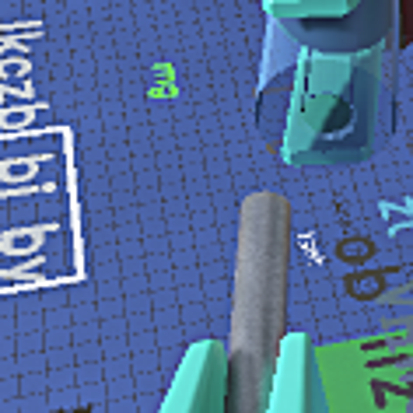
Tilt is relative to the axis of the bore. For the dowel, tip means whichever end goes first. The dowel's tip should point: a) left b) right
b
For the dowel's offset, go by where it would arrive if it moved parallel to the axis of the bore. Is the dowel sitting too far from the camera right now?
No
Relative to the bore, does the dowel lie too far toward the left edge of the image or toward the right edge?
It lies too far toward the left edge.
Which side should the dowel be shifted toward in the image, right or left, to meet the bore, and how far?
Right, 6.1 mm
